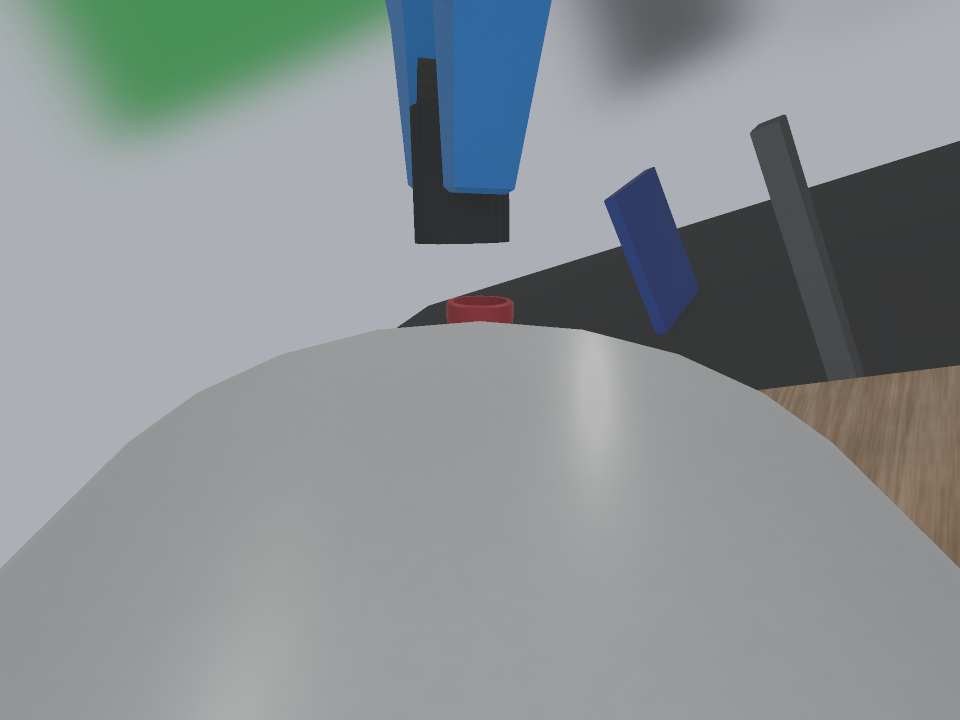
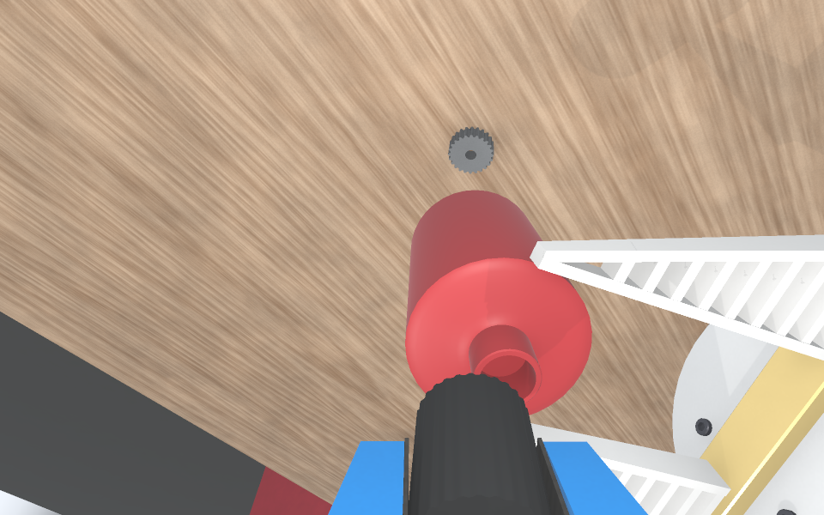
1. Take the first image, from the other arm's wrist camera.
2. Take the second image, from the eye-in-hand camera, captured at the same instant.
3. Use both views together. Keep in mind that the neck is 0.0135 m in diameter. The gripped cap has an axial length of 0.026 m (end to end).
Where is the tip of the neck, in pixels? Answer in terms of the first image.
[479, 300]

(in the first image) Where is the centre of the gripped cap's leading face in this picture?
[462, 242]

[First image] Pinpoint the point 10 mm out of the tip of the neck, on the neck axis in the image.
[479, 250]

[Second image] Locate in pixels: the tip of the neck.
[507, 380]

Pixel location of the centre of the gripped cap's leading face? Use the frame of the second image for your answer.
[472, 421]

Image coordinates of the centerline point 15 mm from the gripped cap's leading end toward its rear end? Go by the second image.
[476, 486]

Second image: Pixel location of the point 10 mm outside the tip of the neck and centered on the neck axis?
[516, 412]

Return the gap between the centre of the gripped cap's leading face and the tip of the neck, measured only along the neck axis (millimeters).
11.1 mm

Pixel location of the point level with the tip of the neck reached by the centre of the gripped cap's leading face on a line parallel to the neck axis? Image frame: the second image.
[467, 384]

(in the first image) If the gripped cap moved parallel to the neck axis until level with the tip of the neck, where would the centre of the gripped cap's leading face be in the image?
[462, 295]

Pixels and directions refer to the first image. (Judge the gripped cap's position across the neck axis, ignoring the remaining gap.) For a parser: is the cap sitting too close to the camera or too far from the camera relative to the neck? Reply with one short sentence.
It is too far from the camera.

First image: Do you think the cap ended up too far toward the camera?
No

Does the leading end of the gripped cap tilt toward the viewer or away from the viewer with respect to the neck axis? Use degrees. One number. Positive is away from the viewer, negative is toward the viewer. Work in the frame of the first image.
-3

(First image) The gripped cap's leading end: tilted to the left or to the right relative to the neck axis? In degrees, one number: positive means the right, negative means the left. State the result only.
+1
